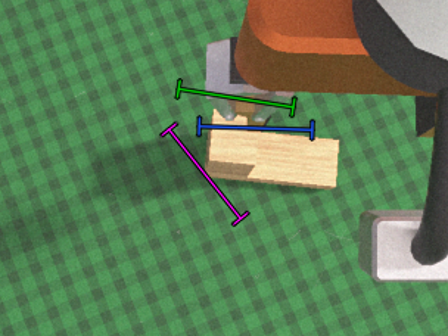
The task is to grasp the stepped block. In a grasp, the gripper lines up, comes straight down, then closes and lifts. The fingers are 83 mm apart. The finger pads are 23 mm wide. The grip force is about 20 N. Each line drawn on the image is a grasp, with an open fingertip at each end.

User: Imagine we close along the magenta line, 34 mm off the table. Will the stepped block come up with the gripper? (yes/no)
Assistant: no
